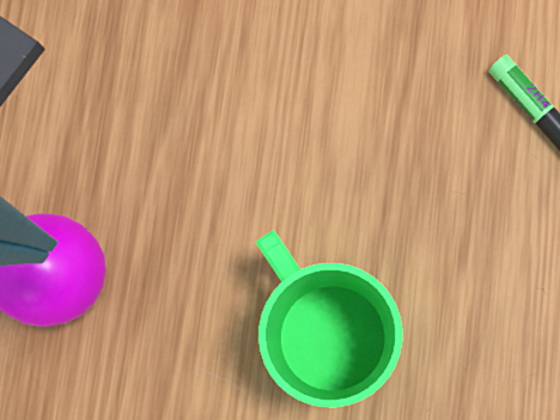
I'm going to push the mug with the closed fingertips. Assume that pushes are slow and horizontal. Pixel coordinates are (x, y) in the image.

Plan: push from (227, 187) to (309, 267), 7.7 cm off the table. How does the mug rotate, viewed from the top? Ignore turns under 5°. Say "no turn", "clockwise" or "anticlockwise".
clockwise
